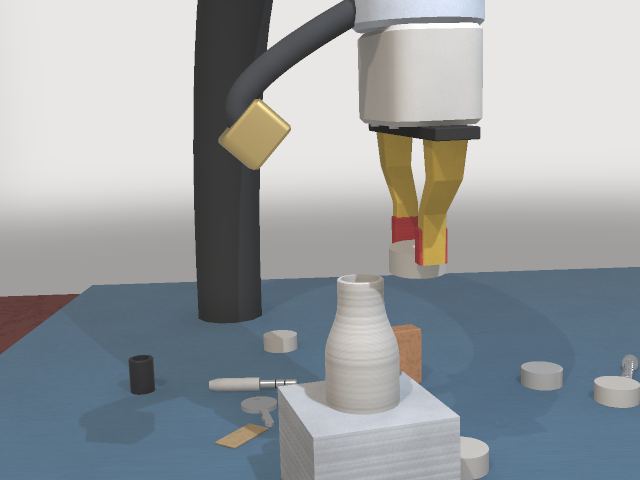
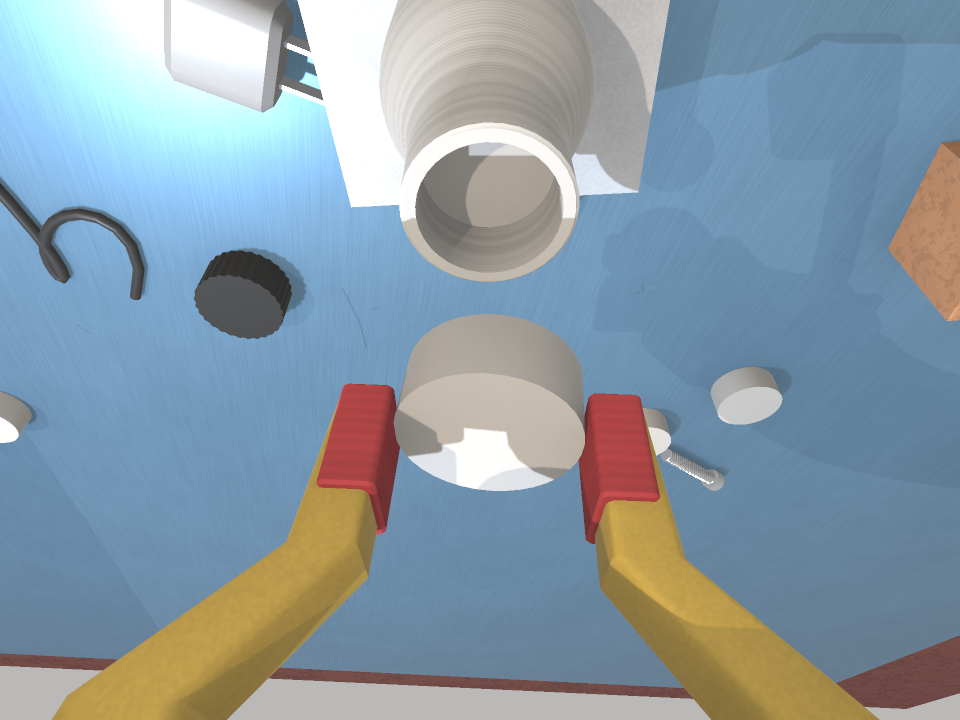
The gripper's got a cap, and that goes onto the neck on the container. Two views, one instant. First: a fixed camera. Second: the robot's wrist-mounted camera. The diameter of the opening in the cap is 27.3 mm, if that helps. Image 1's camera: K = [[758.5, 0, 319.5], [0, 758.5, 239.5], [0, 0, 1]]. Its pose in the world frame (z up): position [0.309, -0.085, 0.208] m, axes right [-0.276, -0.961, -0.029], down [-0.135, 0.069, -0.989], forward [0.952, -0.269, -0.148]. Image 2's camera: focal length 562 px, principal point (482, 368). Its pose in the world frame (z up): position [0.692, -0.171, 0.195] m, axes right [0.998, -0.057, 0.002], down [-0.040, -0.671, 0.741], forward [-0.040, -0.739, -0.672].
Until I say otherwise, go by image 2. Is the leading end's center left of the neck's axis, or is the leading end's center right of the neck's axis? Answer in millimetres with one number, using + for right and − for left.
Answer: +0.3
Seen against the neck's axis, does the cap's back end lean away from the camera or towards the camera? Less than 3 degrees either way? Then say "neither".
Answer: neither
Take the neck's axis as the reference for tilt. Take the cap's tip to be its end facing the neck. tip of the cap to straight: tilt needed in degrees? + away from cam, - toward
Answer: -2°
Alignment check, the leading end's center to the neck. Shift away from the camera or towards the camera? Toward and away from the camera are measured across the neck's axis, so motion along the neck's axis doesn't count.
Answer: towards
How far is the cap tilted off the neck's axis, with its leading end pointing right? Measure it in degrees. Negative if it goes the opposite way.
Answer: +6
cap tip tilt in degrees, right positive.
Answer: 6
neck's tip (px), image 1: (360, 278)
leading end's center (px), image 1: (418, 270)
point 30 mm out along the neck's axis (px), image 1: (359, 223)
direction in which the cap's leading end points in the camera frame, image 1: [0.04, 0.97, 0.25]
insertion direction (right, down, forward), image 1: [0.03, 0.99, 0.15]
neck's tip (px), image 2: (489, 213)
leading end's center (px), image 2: (494, 379)
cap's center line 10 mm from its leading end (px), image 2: (489, 422)
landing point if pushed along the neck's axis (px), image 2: (494, 372)
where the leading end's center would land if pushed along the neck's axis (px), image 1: (418, 273)
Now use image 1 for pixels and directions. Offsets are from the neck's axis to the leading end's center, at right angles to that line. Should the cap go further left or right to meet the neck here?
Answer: left
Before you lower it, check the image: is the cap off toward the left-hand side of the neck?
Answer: No
